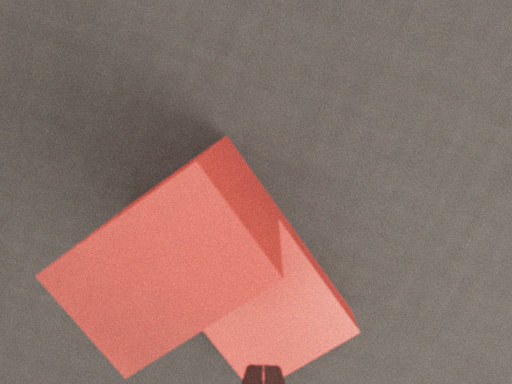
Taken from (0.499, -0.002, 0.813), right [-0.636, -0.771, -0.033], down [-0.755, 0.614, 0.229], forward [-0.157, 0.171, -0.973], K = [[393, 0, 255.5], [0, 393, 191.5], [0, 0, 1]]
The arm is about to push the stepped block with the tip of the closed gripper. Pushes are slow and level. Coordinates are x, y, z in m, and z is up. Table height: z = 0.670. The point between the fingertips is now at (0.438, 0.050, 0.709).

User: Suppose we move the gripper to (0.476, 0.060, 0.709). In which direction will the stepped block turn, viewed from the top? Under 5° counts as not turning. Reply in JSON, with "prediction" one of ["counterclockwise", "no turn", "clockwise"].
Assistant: {"prediction": "clockwise"}

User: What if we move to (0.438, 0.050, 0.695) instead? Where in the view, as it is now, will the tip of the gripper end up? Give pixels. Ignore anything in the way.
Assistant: (264, 343)

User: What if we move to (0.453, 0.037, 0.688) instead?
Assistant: (265, 277)
